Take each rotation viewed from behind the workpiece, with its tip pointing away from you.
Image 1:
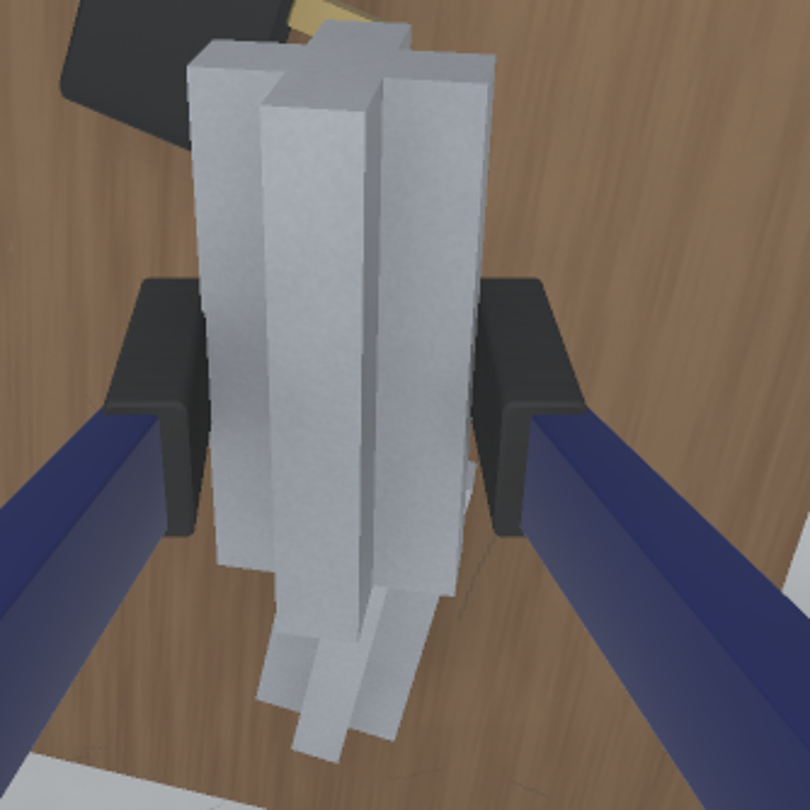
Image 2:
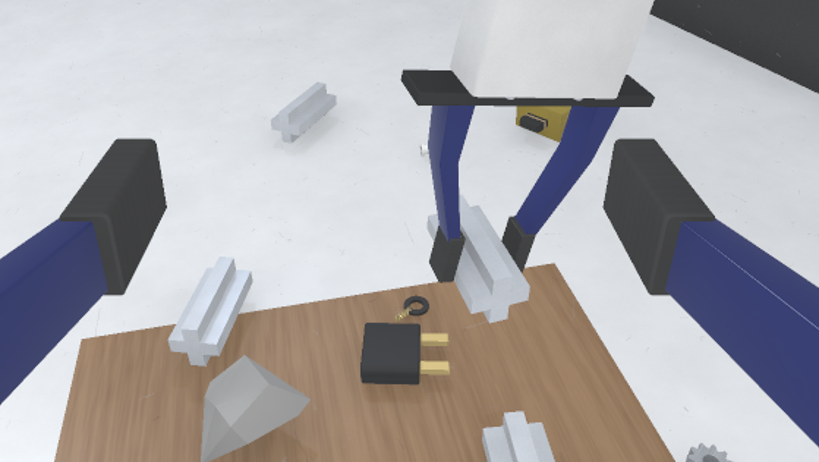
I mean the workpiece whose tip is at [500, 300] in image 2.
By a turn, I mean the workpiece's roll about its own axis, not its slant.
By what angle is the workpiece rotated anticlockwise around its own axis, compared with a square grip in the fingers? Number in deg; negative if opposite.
-11.4
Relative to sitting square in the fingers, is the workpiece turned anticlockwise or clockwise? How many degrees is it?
clockwise, 11.4 degrees
